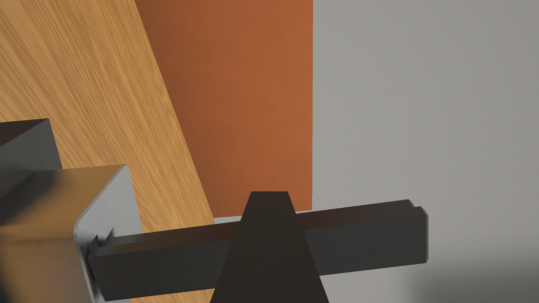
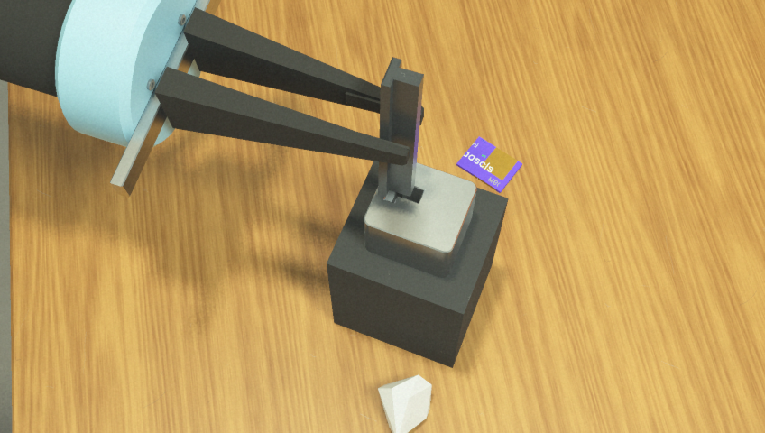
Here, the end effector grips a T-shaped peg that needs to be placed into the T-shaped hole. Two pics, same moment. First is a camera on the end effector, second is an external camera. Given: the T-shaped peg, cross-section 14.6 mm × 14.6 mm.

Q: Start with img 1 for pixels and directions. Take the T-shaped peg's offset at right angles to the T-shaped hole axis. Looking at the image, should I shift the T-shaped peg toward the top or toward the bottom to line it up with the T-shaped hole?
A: Shift it toward the top of the image.
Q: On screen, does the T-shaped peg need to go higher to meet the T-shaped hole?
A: Yes
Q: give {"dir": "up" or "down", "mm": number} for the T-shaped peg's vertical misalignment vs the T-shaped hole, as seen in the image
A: {"dir": "down", "mm": 2.2}
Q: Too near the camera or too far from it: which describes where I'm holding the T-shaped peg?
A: Too near the camera.
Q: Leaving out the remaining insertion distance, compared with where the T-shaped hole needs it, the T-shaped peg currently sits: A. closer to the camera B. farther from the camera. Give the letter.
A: A
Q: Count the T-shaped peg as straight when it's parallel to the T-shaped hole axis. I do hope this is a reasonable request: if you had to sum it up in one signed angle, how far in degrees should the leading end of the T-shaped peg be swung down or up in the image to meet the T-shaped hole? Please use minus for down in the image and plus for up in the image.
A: +2.6°
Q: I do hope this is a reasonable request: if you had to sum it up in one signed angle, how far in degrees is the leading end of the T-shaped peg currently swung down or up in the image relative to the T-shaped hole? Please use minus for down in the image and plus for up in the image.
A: -2.6°
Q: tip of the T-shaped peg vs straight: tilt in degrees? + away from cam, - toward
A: +2.1°
